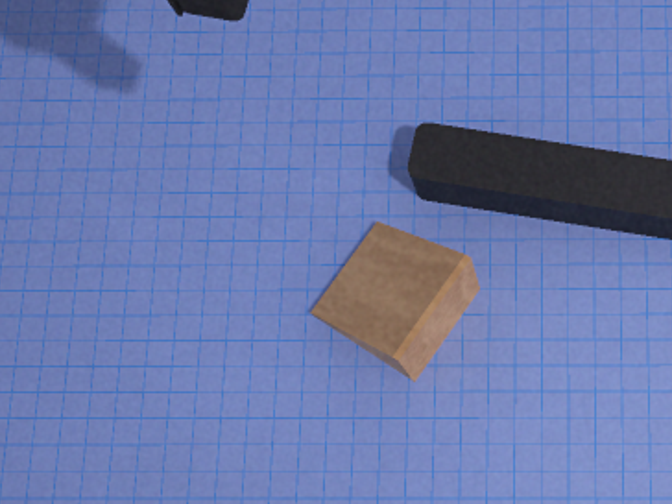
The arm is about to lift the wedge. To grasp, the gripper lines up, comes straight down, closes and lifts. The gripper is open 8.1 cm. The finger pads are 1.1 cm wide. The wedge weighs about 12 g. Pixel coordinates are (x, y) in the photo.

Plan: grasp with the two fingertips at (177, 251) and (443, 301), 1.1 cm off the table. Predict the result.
A finger hits the wedge on the way in.
